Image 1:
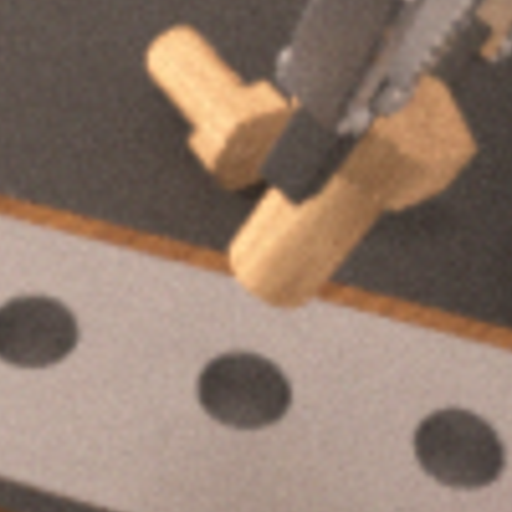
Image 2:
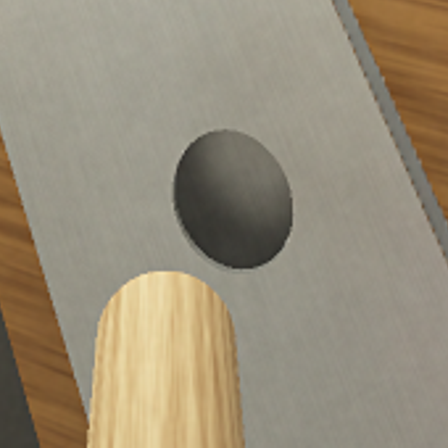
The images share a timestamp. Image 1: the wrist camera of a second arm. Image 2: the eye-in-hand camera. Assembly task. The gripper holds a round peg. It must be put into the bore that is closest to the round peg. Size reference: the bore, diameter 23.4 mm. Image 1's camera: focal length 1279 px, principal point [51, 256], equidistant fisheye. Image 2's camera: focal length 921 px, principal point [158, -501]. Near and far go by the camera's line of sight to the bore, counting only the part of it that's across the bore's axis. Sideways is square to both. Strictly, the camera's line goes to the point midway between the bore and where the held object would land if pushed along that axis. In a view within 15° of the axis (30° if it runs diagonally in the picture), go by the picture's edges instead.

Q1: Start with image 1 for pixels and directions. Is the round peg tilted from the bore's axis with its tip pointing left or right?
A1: Left

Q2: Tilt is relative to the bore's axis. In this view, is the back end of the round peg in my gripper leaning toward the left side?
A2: No

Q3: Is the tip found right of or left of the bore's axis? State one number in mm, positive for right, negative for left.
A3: 0.6

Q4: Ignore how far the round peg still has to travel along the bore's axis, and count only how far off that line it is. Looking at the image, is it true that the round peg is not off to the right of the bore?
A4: No

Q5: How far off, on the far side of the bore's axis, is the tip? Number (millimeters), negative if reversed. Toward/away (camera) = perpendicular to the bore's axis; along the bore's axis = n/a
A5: -0.3

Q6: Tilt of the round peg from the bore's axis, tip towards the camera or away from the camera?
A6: Towards

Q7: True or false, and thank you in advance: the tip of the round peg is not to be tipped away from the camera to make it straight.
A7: False

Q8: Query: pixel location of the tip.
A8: [272, 271]

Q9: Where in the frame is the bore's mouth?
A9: [244, 389]

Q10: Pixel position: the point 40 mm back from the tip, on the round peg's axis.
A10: [369, 141]

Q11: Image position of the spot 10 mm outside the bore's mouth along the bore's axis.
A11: [249, 364]

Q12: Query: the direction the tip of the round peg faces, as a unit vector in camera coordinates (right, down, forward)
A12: [-0.36, 0.64, 0.68]

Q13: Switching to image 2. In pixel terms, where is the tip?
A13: [166, 342]

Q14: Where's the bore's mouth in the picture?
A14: [231, 200]

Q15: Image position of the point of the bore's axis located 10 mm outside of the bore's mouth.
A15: [219, 225]

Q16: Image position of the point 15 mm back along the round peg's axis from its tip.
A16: [166, 445]

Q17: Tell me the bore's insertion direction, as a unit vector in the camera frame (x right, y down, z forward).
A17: [0.29, 0.26, 0.92]

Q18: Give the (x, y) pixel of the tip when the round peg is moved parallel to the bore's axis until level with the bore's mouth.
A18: [231, 204]

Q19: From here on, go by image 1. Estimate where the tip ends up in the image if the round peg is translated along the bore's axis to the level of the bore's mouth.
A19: [247, 391]

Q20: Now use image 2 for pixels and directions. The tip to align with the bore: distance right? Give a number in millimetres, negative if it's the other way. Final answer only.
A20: -0.4

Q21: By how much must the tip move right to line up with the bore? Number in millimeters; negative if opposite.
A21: -0.4

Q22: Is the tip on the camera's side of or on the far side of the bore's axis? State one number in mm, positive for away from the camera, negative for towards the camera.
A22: 0.6
